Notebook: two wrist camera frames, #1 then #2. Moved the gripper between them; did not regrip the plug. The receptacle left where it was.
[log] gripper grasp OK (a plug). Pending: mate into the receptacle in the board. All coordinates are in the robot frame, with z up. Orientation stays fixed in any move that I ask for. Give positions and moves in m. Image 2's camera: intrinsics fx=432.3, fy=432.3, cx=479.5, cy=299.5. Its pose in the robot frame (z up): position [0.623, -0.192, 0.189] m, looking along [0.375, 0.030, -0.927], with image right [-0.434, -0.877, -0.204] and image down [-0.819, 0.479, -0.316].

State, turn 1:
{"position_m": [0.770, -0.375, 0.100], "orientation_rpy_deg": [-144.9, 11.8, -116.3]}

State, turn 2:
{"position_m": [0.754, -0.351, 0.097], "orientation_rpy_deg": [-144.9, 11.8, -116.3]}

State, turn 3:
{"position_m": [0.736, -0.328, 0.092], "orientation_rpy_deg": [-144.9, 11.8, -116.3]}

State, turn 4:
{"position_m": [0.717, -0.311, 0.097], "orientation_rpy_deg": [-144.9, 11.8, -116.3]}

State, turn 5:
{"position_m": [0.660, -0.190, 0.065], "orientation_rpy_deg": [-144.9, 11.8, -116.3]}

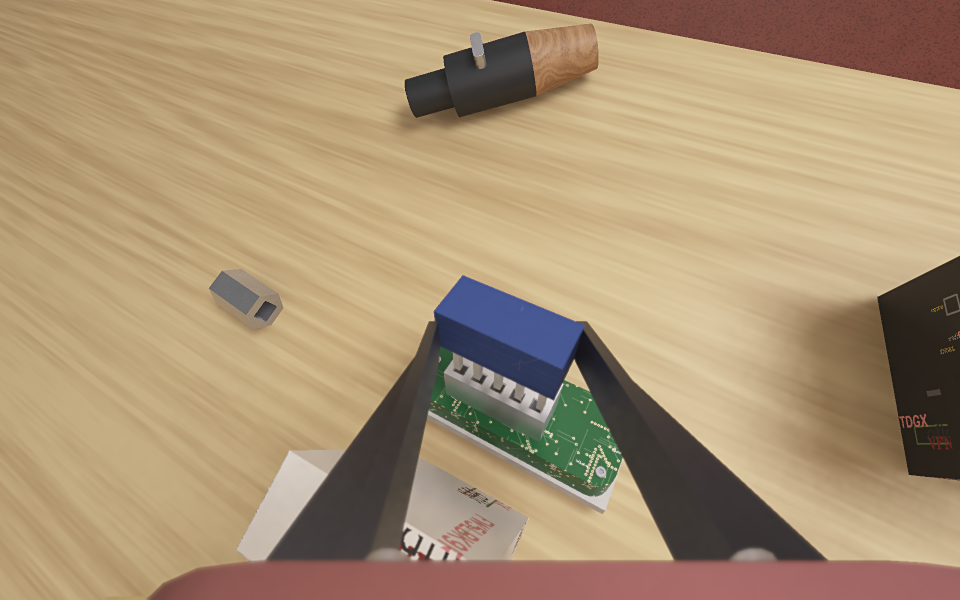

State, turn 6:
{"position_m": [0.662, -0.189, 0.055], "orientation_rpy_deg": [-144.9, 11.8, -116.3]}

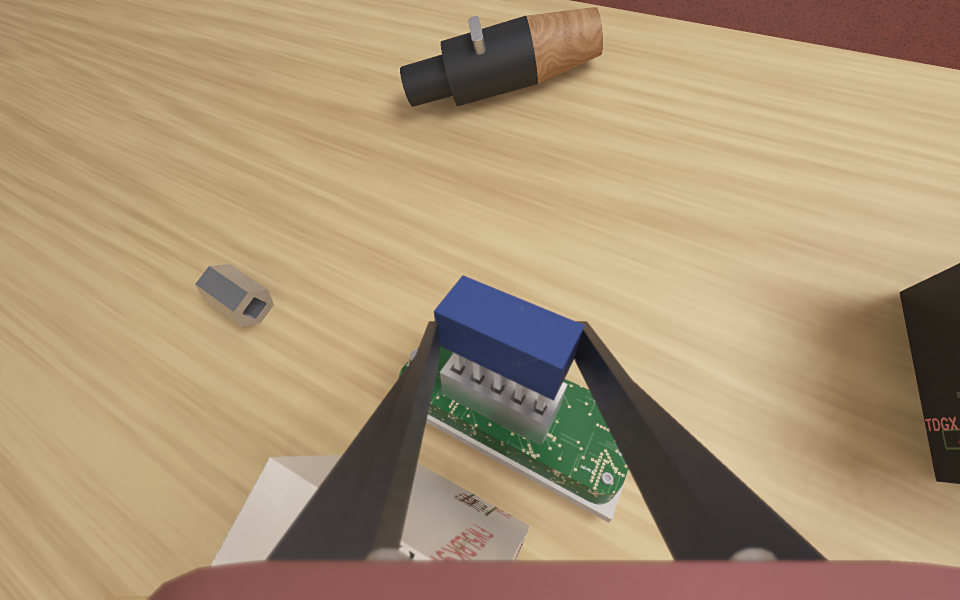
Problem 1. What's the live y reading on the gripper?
-0.189
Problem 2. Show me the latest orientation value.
[-144.9, 11.8, -116.3]
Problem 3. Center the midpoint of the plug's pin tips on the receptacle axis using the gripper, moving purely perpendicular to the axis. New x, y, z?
[0.662, -0.189, 0.055]
